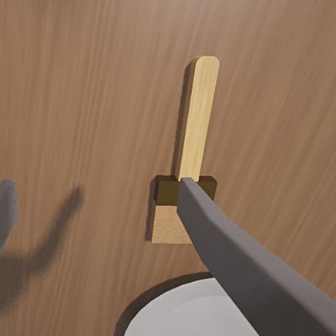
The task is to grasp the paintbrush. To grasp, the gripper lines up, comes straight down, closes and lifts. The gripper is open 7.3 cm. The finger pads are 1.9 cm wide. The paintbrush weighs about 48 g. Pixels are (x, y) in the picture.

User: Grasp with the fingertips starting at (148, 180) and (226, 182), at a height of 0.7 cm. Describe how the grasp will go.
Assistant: It's held firmly, and lifts cleanly.
